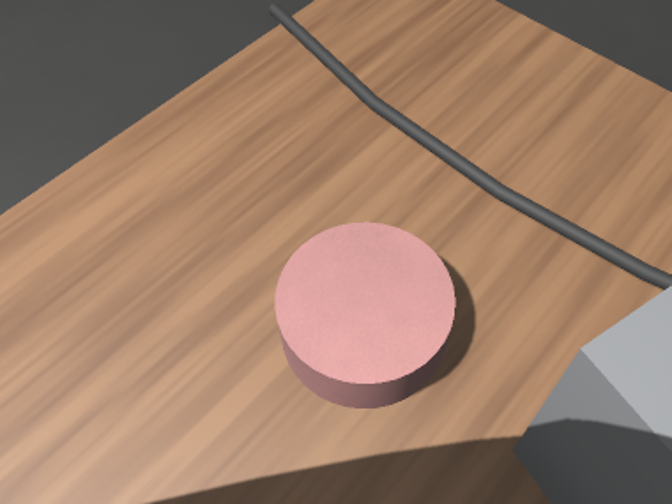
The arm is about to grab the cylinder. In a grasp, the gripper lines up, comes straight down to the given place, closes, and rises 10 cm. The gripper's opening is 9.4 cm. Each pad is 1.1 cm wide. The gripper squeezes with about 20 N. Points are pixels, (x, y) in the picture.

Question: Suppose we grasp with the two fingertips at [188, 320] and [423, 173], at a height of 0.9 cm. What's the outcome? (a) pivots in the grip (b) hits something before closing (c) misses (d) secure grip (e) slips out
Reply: e
